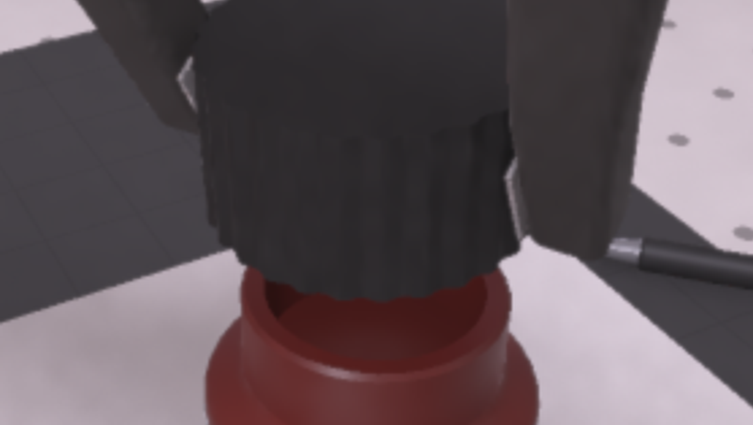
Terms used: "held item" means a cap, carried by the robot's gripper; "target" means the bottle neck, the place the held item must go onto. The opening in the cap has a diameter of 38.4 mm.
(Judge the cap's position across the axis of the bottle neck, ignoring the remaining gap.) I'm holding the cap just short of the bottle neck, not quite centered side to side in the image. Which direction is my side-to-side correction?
Rightward.
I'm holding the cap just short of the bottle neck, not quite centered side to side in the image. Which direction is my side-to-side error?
Leftward.
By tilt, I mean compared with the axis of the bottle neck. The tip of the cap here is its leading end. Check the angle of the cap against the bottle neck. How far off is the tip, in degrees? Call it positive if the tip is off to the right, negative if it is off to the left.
+2°
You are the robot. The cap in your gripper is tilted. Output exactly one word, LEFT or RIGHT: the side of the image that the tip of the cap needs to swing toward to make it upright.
LEFT
